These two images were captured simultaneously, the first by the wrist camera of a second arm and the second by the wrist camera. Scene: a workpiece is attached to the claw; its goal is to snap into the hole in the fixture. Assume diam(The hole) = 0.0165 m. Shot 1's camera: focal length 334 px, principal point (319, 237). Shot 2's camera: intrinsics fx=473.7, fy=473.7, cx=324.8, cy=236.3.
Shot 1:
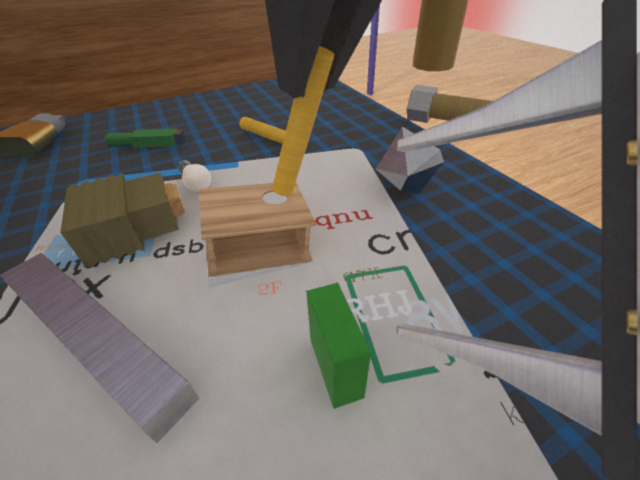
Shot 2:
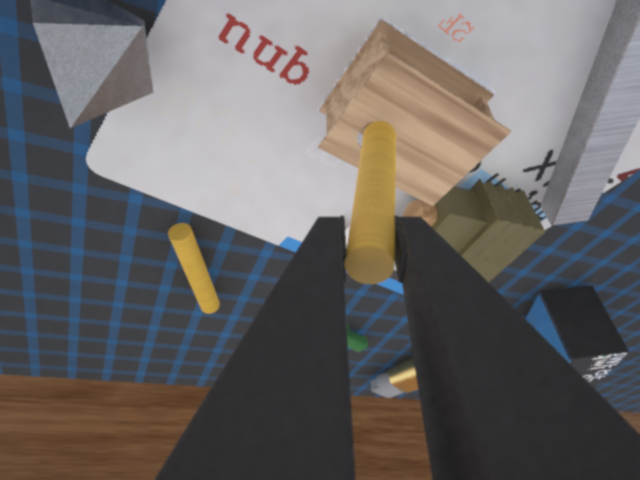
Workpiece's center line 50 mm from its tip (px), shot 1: (303, 112)
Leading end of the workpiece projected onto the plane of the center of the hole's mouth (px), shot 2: (377, 123)
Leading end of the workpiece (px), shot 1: (282, 189)
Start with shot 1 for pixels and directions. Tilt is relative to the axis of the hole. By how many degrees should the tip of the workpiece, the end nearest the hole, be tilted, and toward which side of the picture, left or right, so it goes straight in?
12° to the right
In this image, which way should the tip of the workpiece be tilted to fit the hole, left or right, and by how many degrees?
Right, 12 degrees
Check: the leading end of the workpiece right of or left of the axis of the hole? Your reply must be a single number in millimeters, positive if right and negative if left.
5
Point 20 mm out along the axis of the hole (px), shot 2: (379, 167)
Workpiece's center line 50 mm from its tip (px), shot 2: (374, 203)
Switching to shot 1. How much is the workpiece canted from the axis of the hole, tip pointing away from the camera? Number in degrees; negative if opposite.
2
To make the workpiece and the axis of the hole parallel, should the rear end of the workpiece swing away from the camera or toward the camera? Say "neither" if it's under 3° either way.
neither
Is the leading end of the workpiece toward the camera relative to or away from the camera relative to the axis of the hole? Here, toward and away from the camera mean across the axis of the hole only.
Toward
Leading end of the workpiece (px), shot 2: (379, 136)
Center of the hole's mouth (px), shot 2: (376, 138)
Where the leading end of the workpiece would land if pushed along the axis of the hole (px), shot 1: (282, 201)
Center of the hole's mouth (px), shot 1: (274, 196)
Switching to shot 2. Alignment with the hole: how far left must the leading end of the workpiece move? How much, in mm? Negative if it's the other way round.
1
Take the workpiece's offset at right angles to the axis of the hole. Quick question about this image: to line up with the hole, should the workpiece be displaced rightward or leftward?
It should be displaced leftward.
